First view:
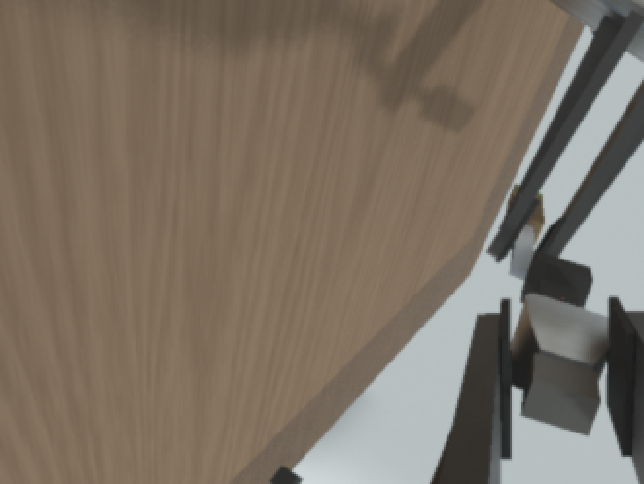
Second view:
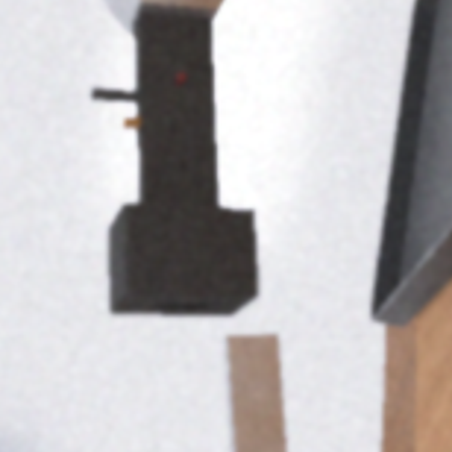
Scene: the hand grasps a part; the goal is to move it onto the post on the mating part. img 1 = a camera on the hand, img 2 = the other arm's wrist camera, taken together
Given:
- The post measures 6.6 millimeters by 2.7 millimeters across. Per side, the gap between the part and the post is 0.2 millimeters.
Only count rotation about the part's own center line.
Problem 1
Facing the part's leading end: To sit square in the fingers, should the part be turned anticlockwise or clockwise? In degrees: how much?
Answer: clockwise, 18°
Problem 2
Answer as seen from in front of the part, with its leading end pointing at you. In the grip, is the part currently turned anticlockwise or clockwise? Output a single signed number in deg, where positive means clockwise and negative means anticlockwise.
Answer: -18
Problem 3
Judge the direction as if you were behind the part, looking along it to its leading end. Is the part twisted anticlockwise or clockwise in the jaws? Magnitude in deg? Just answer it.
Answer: clockwise, 18°
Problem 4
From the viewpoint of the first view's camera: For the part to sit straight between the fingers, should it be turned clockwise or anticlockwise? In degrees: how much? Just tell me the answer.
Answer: anticlockwise, 18°
